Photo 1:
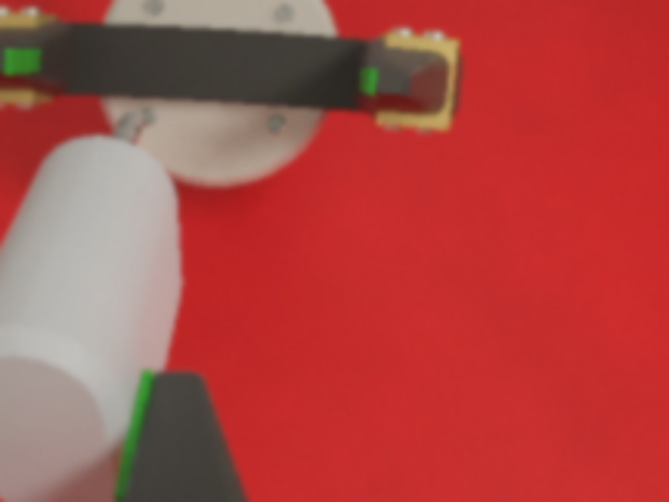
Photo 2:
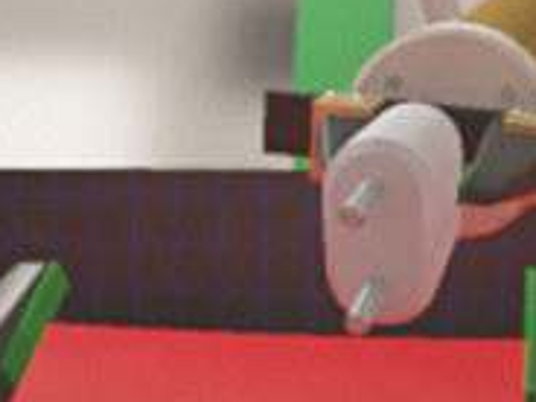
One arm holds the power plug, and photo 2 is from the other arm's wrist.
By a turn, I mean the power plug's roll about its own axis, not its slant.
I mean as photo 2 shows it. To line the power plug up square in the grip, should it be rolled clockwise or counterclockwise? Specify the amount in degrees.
clockwise, 5°
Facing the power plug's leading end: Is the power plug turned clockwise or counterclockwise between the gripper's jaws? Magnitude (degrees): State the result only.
counterclockwise, 5°
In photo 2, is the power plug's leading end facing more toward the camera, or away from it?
toward
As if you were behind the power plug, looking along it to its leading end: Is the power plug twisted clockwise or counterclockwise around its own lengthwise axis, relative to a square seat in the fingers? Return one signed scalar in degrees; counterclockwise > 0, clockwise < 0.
-5
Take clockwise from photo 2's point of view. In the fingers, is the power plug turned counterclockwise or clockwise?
counterclockwise
